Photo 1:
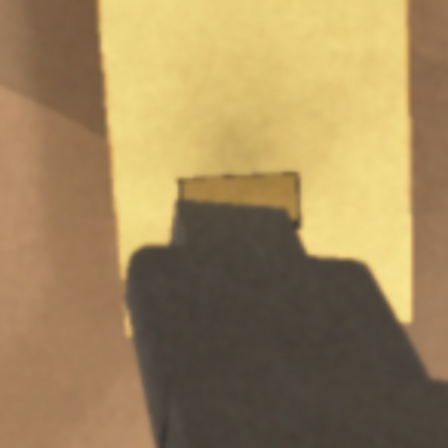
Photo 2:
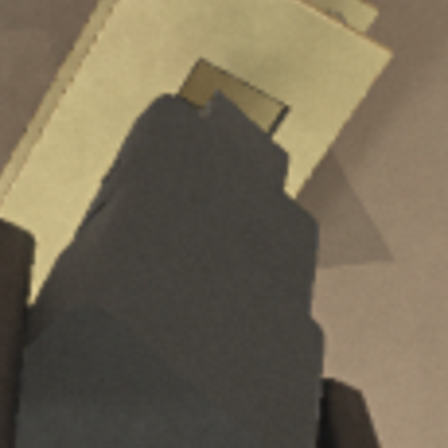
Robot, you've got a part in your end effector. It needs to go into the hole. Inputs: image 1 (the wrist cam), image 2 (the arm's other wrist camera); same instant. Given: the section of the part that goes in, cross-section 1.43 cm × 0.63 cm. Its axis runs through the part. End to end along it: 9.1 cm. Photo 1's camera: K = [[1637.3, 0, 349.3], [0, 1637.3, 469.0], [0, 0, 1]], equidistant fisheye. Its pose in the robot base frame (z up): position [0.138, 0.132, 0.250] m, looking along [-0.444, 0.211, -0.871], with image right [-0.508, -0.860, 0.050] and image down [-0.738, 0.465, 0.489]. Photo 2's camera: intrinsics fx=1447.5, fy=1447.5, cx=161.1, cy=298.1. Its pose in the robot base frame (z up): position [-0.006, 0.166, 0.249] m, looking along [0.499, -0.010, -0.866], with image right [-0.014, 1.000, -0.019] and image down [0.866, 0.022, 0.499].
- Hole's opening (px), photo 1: (239, 203)
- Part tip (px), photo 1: (226, 225)
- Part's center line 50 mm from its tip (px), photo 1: (296, 408)
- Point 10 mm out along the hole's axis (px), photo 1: (238, 231)
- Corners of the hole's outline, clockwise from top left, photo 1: (180, 181), (296, 175), (298, 226), (184, 232)
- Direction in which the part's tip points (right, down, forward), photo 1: [-0.20, -0.49, 0.85]
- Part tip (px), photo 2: (240, 136)
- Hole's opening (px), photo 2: (231, 104)
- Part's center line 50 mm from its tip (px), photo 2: (199, 273)
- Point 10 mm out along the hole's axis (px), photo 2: (233, 131)
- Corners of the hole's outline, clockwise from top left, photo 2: (200, 60), (287, 109), (262, 147), (176, 100)
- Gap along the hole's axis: 9 mm
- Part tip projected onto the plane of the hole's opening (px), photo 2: (238, 112)
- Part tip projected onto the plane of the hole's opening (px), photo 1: (228, 200)

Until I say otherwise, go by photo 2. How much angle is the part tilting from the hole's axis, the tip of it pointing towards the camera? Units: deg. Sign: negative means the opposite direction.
-6

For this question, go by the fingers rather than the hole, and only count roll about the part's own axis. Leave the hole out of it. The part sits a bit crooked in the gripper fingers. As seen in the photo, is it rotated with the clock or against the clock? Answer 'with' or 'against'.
with

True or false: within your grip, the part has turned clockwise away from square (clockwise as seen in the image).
True

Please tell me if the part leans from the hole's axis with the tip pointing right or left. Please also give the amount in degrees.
Right, 7°

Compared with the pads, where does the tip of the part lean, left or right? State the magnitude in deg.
Right, 11°

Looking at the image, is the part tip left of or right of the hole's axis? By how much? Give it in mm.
Right, 1 mm

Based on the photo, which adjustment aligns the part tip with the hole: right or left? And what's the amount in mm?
Left, 1 mm

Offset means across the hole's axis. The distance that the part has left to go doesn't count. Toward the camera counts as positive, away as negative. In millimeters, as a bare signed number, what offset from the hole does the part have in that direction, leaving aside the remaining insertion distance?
-1

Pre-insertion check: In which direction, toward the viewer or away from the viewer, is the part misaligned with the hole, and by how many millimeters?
Away from the viewer, 1 mm

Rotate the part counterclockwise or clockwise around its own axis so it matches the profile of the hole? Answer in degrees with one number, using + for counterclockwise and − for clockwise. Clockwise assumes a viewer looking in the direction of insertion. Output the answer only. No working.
11

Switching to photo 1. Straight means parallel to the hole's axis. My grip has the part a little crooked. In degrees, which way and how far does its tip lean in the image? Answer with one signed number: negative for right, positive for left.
9°

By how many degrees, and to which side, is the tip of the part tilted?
9° to the left
